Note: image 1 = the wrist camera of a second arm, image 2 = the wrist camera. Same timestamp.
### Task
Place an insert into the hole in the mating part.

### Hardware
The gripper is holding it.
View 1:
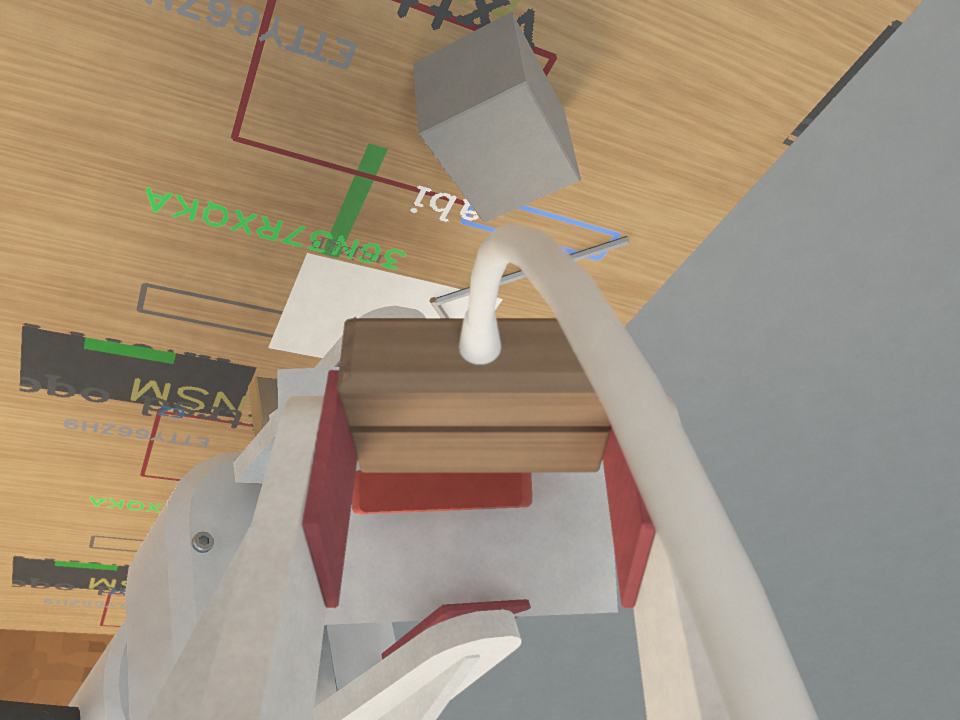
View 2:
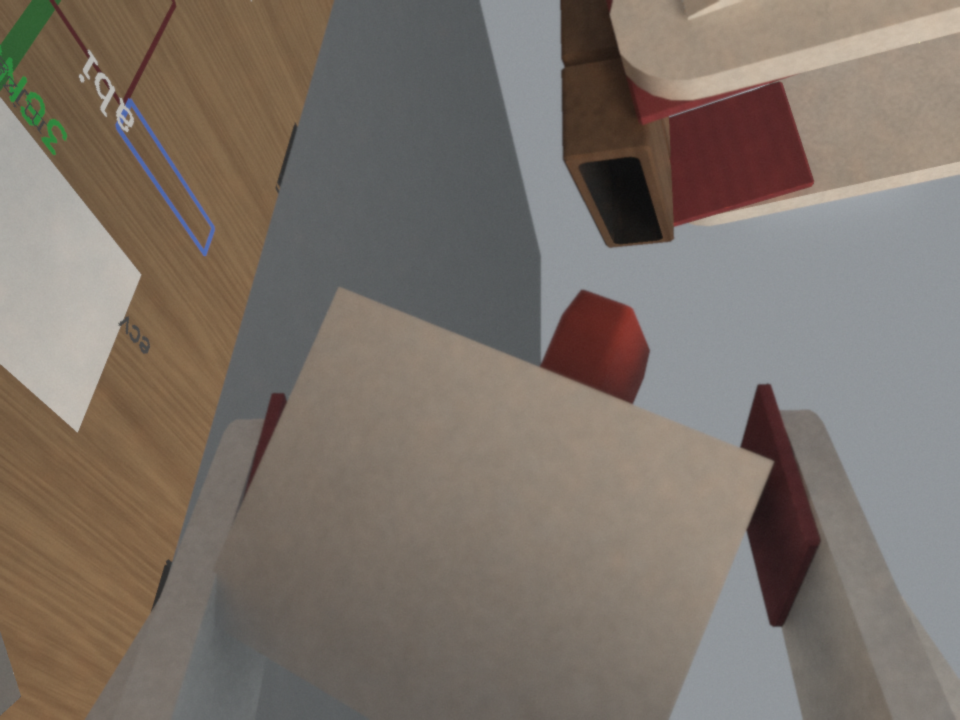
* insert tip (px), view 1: (440,489)
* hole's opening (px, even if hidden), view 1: (480,439)
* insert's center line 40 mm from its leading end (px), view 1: (450,486)
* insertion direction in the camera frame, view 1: [0.00, -0.54, -0.84]
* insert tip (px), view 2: (619,323)
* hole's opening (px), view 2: (624,206)
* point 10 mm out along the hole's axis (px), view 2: (627,275)
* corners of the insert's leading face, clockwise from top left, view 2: (579,287), (632,306), (650,351), (608,335)
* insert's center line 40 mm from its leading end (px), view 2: (494,618)
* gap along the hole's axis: 18.3 mm
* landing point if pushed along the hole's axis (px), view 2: (615,188)
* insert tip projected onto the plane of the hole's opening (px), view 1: (435,437)

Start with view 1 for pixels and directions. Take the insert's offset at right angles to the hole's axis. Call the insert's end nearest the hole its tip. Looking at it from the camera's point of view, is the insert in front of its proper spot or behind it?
behind

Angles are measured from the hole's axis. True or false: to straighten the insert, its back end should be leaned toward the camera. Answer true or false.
true

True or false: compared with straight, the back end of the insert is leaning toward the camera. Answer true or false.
false

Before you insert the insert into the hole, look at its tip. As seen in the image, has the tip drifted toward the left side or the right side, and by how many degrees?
The left side, 2 degrees

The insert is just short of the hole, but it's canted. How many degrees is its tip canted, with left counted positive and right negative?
+2°

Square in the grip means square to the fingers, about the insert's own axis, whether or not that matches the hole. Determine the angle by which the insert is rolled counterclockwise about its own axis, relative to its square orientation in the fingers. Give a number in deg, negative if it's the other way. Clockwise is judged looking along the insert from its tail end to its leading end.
14

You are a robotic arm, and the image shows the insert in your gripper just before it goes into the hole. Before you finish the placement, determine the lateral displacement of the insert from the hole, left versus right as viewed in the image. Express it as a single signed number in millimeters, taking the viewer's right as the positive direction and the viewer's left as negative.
-6.3 mm

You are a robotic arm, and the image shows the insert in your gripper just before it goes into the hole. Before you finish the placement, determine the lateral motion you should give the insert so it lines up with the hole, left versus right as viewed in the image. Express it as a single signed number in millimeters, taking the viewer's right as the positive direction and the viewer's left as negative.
+6.3 mm

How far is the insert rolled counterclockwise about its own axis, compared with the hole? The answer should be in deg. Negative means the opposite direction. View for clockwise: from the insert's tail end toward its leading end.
-2
